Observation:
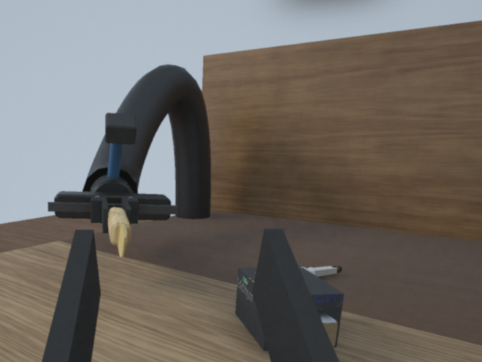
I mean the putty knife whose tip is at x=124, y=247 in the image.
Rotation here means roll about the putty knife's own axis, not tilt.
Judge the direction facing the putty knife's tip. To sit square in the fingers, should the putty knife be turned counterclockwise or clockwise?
counterclockwise
